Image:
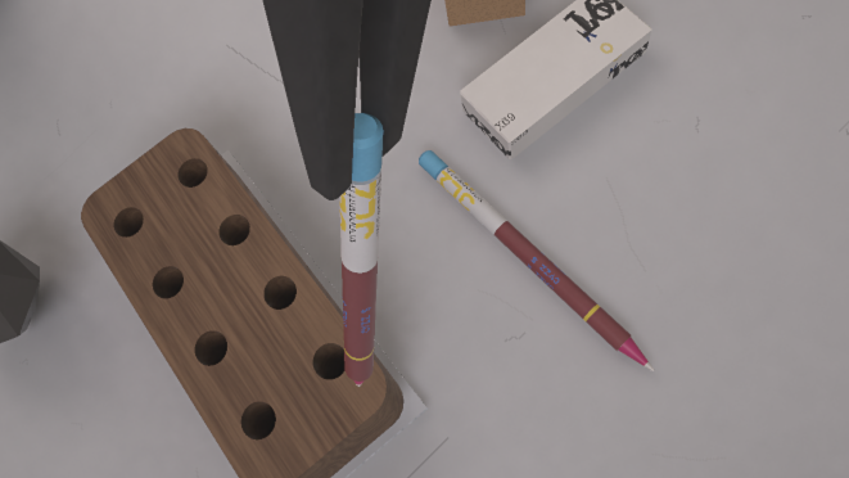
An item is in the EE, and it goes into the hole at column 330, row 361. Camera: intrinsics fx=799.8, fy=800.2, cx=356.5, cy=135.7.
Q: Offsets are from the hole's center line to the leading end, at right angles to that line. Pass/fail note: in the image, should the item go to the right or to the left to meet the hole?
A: To the left
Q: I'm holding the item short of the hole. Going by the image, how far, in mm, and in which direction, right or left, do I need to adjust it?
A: 14.2 mm, left
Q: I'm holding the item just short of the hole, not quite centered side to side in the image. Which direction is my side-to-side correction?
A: Leftward.
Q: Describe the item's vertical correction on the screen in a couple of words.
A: Move it up
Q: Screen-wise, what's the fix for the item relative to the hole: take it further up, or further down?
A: Take it further up on the screen.
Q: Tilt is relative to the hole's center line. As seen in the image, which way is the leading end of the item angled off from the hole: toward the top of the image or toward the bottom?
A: bottom
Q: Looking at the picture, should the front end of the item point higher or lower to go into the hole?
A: higher
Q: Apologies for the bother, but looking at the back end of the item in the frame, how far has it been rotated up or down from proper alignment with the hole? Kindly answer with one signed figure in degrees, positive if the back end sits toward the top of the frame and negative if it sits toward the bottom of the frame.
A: +13°
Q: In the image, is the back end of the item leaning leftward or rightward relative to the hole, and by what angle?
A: Rightward, 10°
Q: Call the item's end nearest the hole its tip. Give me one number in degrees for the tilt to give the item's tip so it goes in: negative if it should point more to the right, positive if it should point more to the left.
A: -10°
